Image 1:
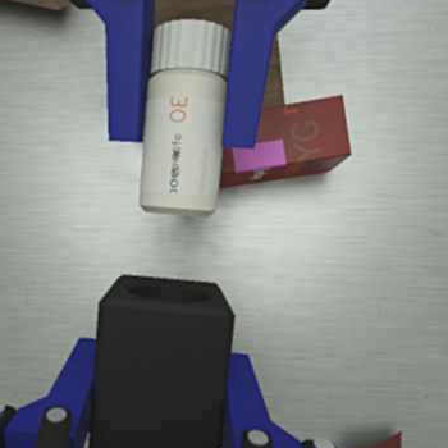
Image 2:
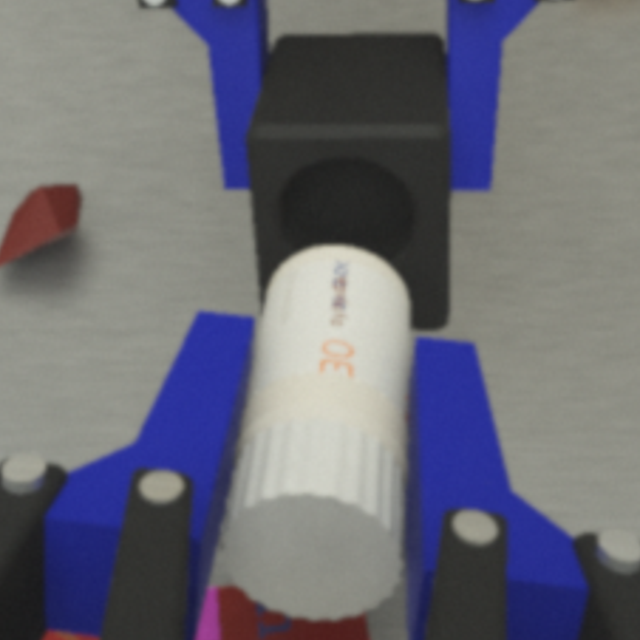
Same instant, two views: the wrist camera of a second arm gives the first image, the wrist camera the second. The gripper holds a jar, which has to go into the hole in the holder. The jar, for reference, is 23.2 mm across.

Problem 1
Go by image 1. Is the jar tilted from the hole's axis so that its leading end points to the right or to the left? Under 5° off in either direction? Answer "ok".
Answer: ok
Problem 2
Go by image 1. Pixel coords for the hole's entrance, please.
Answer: [169, 291]
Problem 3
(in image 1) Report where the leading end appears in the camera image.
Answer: [176, 214]
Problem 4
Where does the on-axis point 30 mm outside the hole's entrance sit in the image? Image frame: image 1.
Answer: [178, 192]
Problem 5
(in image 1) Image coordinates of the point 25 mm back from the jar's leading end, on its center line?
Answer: [184, 129]
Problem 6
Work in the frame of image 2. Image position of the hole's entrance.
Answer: [346, 219]
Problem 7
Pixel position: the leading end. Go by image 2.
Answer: [338, 297]
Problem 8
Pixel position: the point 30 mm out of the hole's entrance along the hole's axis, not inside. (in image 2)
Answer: [335, 321]
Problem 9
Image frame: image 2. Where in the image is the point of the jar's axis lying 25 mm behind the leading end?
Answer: [327, 404]
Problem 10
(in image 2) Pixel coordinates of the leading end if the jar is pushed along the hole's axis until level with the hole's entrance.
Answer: [346, 220]
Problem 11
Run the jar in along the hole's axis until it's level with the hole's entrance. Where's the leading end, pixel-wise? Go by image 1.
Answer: [169, 291]
